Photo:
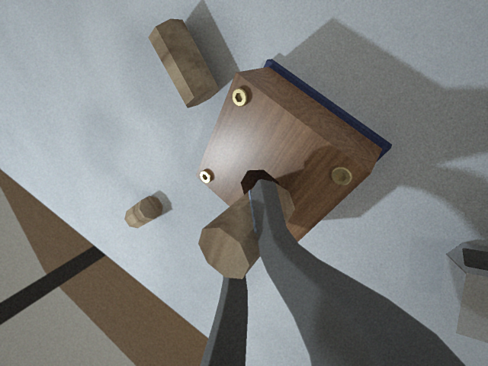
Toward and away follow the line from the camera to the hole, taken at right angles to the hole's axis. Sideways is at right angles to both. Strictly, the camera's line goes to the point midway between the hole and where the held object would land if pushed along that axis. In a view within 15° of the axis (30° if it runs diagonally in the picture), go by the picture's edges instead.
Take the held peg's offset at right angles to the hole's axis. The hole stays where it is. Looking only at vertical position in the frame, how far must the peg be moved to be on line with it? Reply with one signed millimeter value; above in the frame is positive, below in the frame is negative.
+6.3 mm
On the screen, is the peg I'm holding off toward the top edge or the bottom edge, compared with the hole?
bottom
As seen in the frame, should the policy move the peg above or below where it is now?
Above
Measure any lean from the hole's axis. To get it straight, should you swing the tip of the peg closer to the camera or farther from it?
closer
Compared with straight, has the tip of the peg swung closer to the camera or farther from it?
farther
